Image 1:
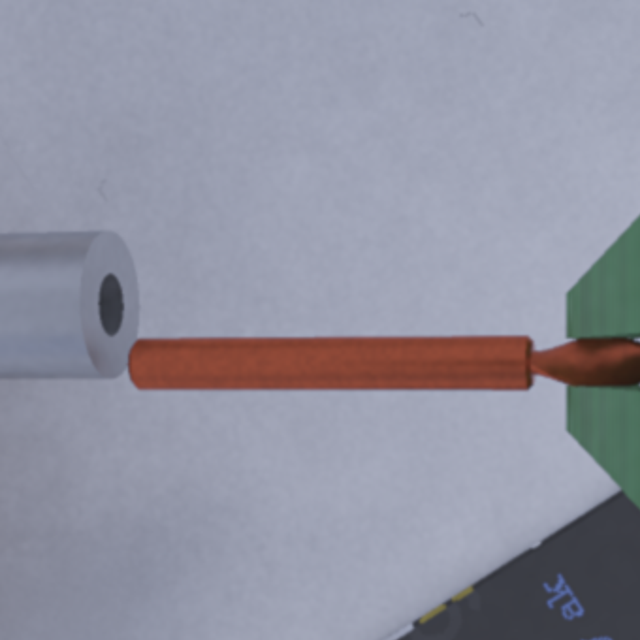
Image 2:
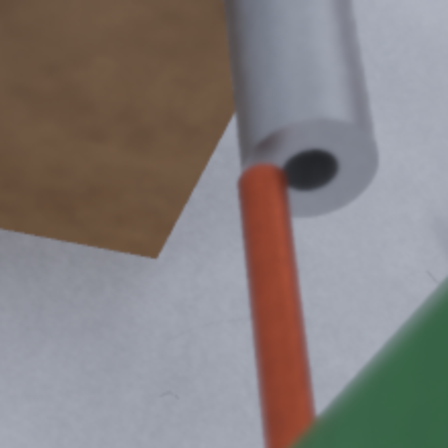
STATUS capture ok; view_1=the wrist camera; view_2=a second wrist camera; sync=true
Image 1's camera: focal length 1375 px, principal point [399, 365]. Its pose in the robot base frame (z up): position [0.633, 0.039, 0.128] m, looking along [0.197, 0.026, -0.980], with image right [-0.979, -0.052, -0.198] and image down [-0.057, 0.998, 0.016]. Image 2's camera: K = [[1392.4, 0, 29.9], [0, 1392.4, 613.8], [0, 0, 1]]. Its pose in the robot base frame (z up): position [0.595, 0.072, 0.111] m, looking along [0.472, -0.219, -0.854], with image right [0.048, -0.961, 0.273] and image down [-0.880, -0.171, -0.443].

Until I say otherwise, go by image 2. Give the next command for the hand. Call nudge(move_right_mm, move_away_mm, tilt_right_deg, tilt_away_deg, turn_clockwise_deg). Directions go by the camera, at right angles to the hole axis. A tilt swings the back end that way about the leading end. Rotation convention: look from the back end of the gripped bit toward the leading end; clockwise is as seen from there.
nudge(3.2, 1.7, 0, 0, 0)
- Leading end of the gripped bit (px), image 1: [135, 364]
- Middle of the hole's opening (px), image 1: [111, 304]
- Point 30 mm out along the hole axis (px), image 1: [614, 298]
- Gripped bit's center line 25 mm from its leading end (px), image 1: [551, 362]
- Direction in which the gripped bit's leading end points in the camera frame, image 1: [-0.98, 0.00, 0.20]
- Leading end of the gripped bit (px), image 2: [261, 178]
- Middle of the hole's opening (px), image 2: [310, 170]
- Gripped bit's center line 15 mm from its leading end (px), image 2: [282, 362]
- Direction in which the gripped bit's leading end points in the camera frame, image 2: [-0.01, -0.89, 0.46]
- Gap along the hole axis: 1 mm
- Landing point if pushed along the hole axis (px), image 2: [259, 161]
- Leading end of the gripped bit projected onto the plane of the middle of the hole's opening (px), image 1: [112, 364]
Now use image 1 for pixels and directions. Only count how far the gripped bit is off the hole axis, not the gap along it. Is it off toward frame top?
No
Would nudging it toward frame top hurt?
No
